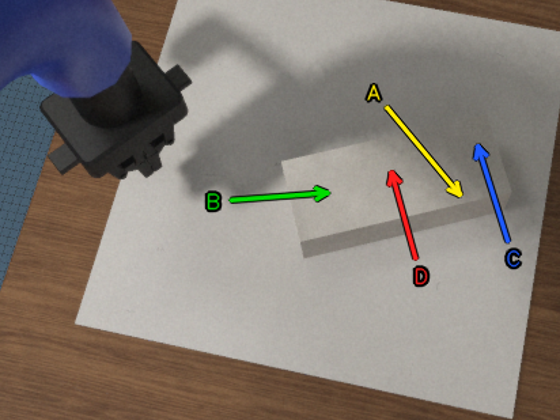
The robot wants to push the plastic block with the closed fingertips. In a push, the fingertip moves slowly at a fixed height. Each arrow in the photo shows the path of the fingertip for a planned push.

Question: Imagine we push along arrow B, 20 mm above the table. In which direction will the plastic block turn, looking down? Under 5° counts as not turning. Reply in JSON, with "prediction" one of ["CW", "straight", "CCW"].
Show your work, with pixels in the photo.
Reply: The push goes from [231, 200] to [327, 192].
In the photo, it goes mostly right.
The center of mass is at [394, 186].
The push's line passes through the center of mass.
Pushing right, through the center of mass, slides it with almost no turn.
Answer: {"prediction": "straight"}
